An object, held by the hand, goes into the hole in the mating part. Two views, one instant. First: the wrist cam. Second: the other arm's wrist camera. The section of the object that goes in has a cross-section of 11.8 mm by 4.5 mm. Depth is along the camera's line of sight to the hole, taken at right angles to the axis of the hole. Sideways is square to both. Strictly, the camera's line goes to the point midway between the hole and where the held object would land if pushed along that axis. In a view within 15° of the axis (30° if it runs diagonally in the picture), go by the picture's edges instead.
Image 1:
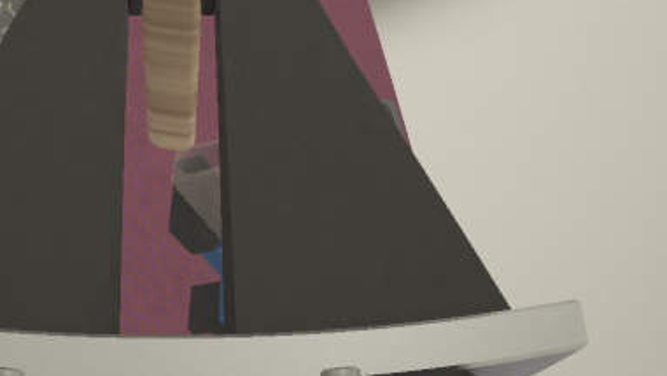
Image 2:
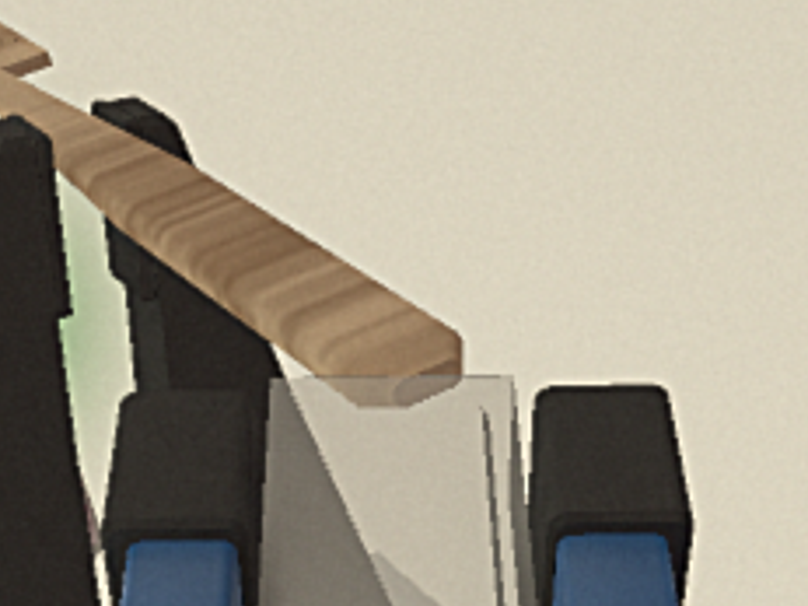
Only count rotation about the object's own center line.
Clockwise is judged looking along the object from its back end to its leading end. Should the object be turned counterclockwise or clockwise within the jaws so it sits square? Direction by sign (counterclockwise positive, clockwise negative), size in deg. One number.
10
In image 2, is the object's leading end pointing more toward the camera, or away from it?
toward
